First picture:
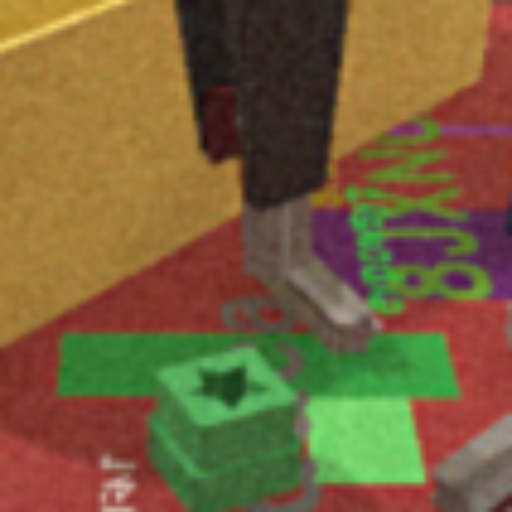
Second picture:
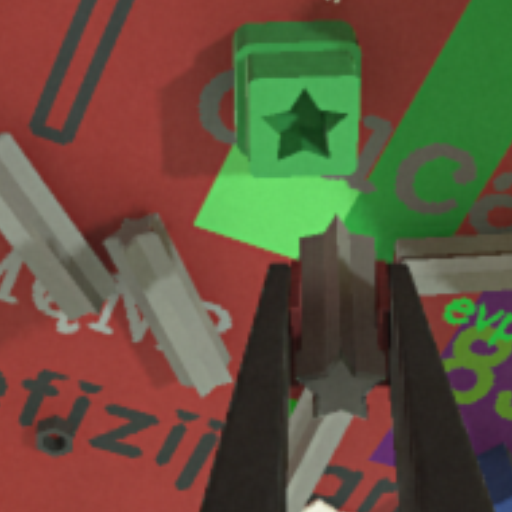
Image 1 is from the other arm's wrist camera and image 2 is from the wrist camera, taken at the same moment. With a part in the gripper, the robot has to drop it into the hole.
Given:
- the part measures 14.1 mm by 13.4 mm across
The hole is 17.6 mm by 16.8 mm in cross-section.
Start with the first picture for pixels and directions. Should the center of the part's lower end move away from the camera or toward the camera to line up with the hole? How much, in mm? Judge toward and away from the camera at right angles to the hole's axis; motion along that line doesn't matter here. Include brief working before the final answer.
The first picture: tip at [275, 265], hole at [226, 385]
The second picture: tip at [336, 246], hole at [304, 128]
Let g be the gap along the axis, d the offset away from the first picture's camera, and s the offset to the right in the first picture
s ≈ 9.0 mm
In the first picture it looks 24.7 mm out along the axis: 0.82 g + 0.57 d - 0.01 s = 24.7
In the second picture it looks 1.5 mm across the axis (right is positive): 0.77 d - 0.64 s = 1.5
Solving: g = 23.7 mm, d = 9.4 mm
Final answer: 9.4 mm toward
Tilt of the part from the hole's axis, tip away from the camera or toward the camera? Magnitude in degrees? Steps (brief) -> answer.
If it were straight, the part would be seen about 60° from end-on
It's seen about 50° from end-on
Its back end leans 60 - 50 = 10° toward the camera, so its tip points away from the camera
Final answer: 10° away
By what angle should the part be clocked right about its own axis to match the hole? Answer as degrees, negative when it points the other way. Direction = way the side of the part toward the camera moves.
-1
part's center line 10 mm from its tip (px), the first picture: [275, 226]
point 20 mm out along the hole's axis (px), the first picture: [229, 303]
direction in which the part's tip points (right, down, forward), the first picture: [0.07, 0.68, 0.73]
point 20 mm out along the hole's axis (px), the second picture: [314, 181]
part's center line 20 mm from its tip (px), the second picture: [337, 299]
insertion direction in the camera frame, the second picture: [-0.13, -0.50, 0.86]
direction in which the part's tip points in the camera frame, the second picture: [-0.02, -0.38, 0.93]
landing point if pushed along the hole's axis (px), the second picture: [322, 180]
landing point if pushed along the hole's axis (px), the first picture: [270, 361]
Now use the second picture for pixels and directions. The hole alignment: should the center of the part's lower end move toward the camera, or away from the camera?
toward
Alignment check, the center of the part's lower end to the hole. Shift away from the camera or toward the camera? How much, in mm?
13.1 mm toward
